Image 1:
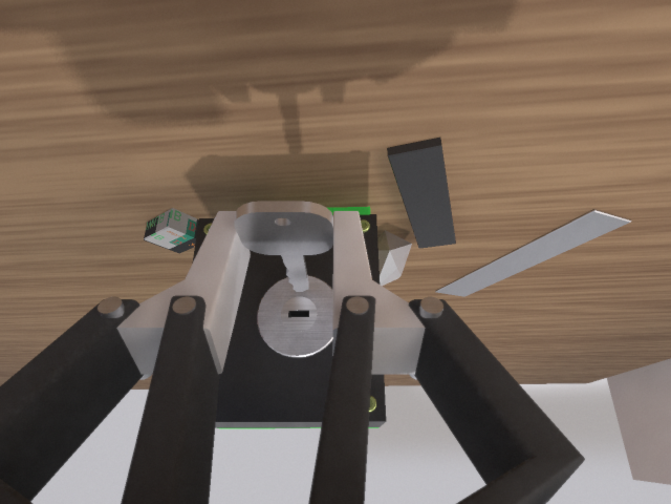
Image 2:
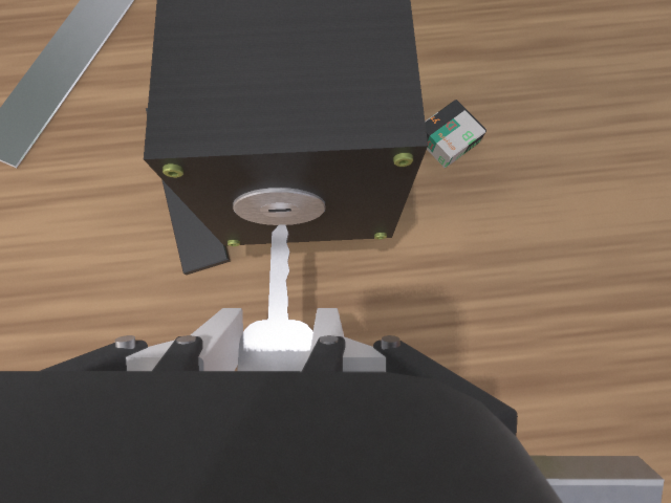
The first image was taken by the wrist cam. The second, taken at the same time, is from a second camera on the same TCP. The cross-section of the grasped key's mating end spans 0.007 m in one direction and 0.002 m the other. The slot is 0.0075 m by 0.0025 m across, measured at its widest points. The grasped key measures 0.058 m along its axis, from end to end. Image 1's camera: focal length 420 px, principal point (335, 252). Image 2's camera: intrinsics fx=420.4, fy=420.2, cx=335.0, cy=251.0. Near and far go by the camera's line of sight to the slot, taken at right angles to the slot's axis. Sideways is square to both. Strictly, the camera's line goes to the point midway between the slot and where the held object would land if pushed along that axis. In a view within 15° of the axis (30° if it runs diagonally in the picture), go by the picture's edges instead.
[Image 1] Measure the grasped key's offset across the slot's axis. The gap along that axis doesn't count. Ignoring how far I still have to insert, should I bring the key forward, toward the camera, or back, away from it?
I should bring it forward.
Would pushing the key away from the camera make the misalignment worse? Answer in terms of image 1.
Yes
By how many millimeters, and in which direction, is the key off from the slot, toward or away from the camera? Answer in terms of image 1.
7.8 mm away from the camera
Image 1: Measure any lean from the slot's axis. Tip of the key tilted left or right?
Left
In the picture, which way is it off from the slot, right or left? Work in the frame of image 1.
right
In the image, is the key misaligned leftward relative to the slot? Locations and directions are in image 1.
No
